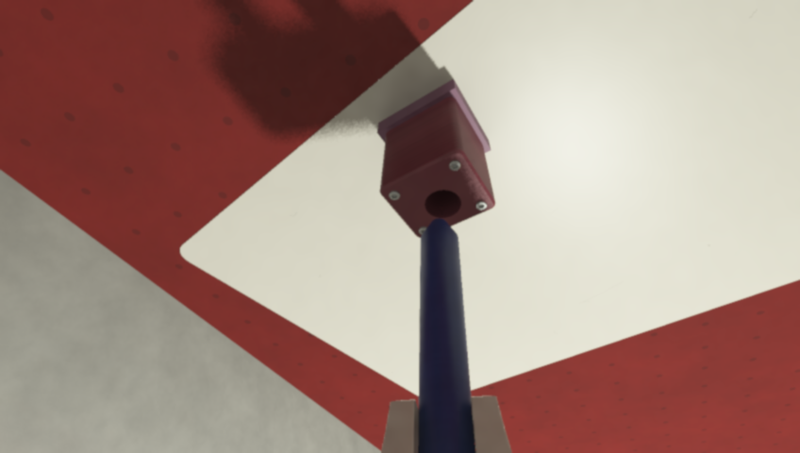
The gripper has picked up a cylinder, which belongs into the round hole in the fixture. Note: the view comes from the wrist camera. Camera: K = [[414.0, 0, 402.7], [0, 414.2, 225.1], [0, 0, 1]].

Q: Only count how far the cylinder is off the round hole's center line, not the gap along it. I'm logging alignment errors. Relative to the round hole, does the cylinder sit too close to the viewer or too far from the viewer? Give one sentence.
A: It sits too close to the viewer.

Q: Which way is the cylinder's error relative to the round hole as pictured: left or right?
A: Left

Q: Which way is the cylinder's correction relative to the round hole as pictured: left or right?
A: Right

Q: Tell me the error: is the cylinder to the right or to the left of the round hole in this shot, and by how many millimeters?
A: To the left, 2.2 millimeters
